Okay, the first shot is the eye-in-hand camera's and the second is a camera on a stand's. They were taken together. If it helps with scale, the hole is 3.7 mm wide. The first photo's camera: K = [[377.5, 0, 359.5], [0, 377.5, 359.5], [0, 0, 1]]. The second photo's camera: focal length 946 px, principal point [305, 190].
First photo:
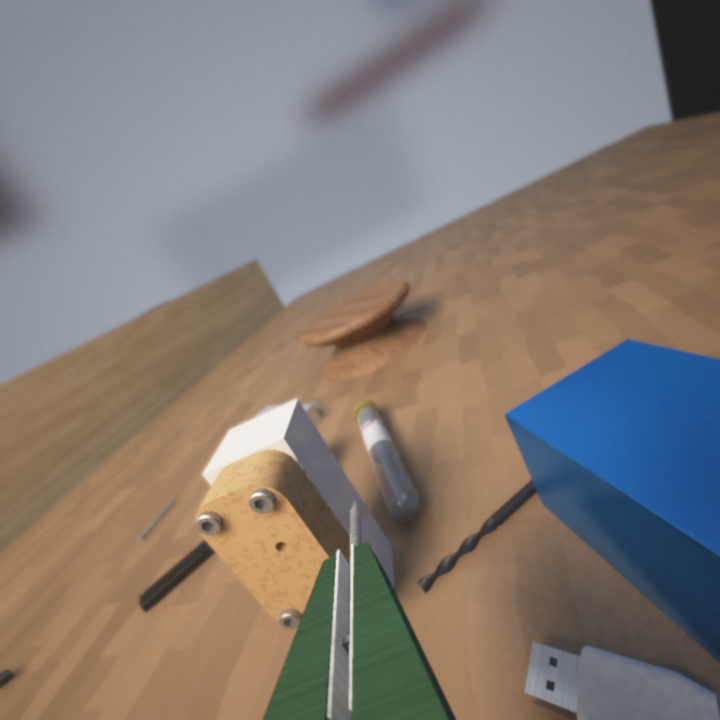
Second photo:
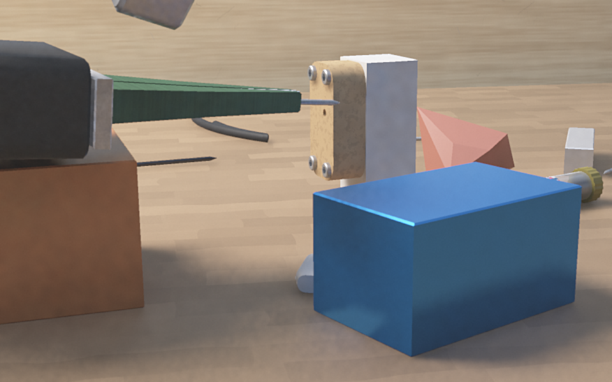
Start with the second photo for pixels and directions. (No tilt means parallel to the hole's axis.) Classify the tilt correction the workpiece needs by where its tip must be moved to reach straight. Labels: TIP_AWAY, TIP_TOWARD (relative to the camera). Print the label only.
TIP_TOWARD

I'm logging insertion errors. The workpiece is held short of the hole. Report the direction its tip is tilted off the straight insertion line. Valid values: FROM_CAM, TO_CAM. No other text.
FROM_CAM

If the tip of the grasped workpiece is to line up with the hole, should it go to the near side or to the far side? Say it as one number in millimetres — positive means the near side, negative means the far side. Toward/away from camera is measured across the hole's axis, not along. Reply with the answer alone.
-28.7

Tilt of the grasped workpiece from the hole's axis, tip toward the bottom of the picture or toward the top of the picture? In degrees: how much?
Down, 4°
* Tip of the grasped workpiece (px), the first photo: [355, 501]
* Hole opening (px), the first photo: [281, 547]
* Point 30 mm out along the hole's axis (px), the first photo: [251, 668]
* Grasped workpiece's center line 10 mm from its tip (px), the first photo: [355, 529]
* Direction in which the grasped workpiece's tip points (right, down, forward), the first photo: [-0.02, -0.26, 0.97]
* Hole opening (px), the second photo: [324, 112]
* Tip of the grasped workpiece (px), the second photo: [339, 102]
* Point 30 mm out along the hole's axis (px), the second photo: [261, 117]
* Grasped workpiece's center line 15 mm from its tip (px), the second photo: [307, 102]
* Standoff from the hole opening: 4.5 mm
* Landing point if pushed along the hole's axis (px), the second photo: [349, 102]
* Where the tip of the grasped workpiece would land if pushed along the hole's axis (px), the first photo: [356, 488]

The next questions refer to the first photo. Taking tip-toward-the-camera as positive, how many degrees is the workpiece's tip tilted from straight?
-7 degrees

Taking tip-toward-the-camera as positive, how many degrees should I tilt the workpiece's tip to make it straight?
7 degrees

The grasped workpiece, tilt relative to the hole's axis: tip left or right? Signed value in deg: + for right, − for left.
-1
